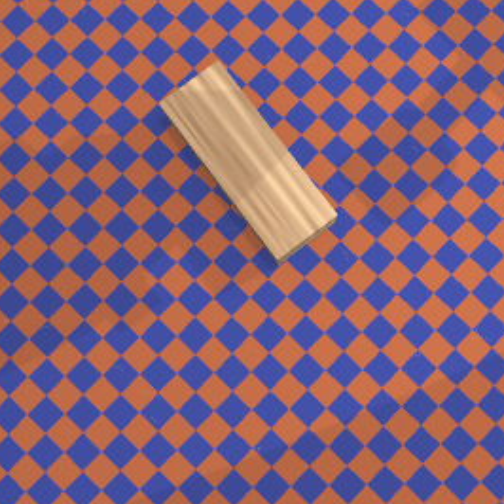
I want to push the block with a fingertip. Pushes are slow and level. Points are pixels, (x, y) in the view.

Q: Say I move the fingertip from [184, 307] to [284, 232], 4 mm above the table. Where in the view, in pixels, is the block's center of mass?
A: [248, 164]

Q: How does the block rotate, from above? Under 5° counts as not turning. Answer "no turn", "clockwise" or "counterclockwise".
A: counterclockwise
